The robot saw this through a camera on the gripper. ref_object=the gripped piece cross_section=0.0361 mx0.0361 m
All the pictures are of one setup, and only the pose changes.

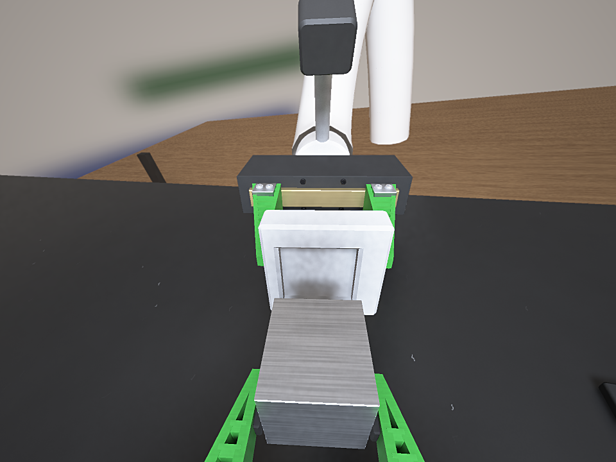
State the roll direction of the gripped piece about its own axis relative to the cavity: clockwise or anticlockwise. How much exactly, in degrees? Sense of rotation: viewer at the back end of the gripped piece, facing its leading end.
0.0°
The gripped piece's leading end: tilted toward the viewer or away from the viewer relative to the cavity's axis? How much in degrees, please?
0.0°

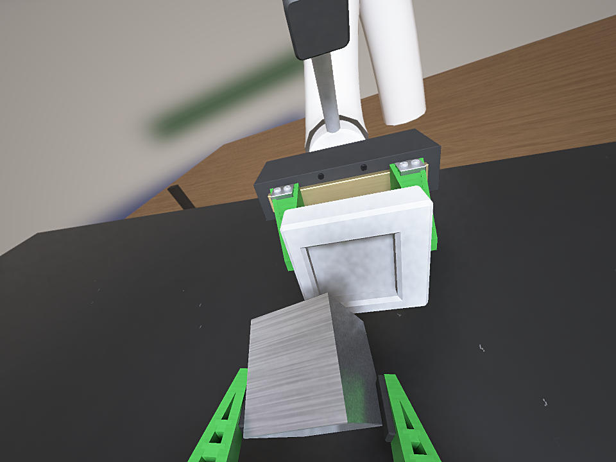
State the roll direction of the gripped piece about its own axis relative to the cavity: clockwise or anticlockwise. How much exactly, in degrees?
anticlockwise, 18.2°
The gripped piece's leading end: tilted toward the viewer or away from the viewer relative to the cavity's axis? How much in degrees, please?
toward, 14.9°

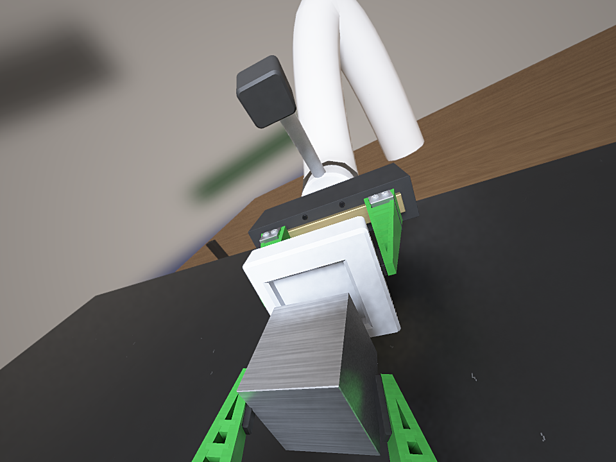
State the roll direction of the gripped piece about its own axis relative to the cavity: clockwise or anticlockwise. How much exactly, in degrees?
anticlockwise, 2.4°
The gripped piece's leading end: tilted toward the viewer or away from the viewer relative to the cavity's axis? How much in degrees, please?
toward, 3.4°

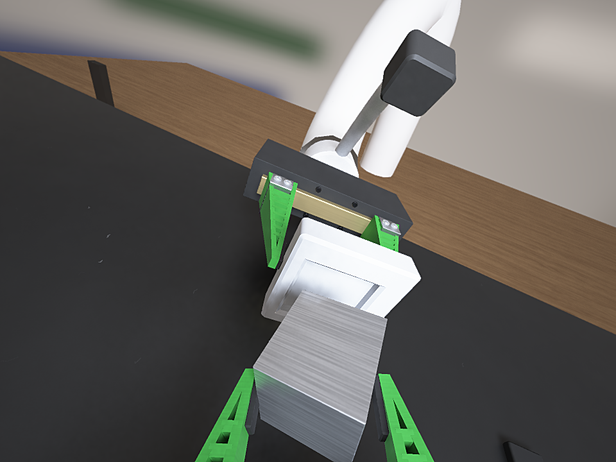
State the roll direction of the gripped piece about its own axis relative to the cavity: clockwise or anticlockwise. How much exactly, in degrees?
anticlockwise, 21.6°
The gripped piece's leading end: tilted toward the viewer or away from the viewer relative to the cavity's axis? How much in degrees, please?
away, 5.2°

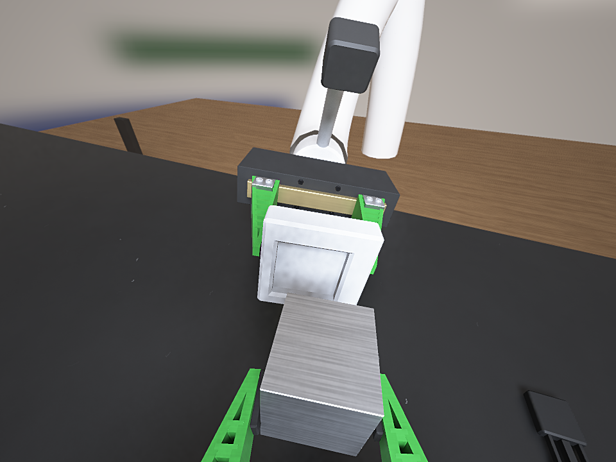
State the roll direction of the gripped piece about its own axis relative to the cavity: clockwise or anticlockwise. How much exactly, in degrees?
anticlockwise, 3.5°
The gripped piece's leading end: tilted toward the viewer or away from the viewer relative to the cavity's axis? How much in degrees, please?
away, 0.8°
